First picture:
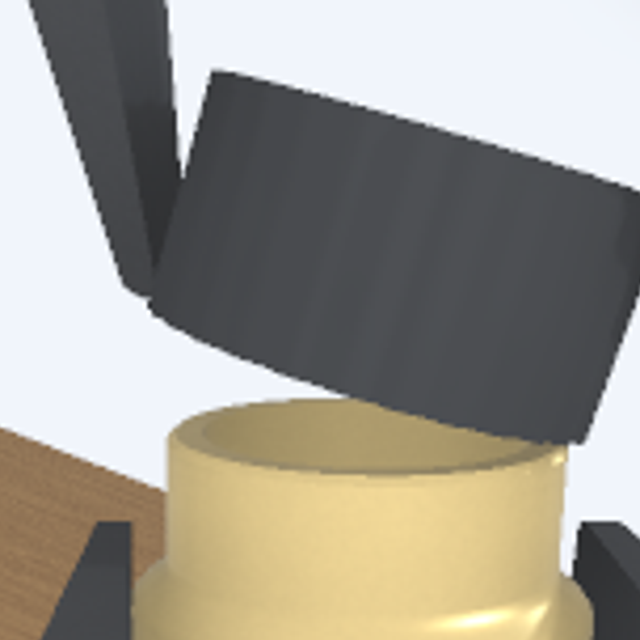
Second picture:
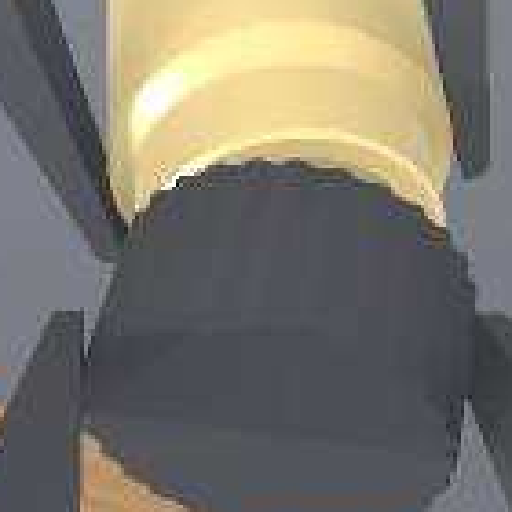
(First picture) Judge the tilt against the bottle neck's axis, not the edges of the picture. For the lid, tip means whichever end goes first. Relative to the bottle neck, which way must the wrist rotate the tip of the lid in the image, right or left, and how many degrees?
Right, 16 degrees
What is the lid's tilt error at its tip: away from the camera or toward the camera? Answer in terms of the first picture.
The tip is off by 2° toward the camera.
